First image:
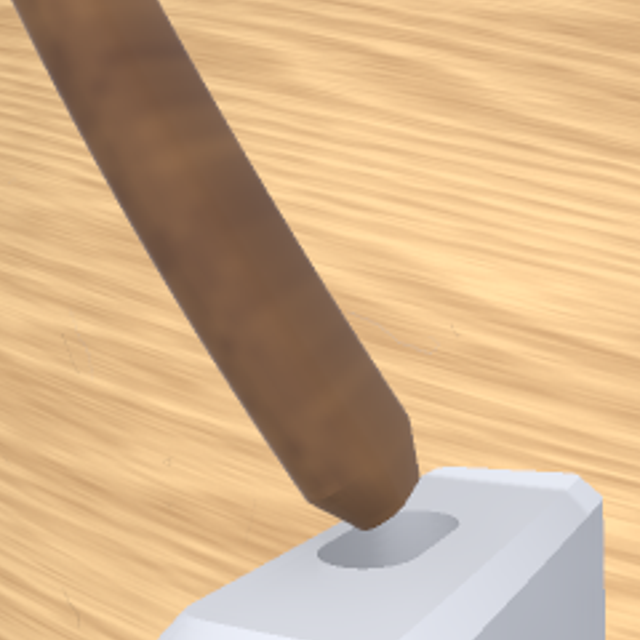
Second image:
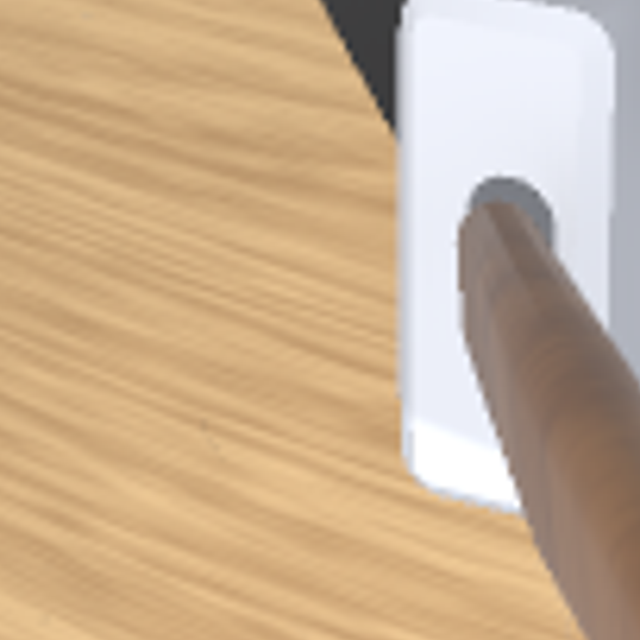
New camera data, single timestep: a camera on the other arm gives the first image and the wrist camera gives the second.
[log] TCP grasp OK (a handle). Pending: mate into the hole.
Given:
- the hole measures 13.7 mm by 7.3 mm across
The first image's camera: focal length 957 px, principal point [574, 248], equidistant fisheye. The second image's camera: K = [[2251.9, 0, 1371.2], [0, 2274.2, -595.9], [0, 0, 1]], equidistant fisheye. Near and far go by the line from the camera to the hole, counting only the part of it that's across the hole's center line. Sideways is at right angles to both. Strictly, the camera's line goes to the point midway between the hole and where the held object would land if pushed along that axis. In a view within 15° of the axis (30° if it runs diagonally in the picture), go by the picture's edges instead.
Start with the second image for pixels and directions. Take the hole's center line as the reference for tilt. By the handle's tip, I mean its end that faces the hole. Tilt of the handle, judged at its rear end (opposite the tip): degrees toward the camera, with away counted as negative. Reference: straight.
29°
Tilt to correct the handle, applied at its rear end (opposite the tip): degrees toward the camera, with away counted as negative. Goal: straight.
-29°
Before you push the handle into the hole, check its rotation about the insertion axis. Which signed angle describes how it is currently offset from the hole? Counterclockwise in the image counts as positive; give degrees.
+7°
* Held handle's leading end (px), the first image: [391, 502]
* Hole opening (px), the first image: [391, 537]
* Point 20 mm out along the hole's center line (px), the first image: [377, 254]
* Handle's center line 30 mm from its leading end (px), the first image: [162, 138]
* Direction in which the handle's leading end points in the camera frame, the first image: [0.51, 0.85, 0.12]
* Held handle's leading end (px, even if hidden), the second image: [497, 277]
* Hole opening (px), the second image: [510, 261]
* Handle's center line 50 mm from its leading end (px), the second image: [570, 431]
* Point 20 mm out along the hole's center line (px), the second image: [398, 359]
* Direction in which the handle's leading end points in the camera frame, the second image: [-0.44, 0.20, 0.87]
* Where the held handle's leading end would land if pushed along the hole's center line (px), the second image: [510, 266]
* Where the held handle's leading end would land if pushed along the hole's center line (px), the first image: [393, 535]
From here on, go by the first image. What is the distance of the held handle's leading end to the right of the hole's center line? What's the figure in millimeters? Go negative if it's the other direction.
0.2
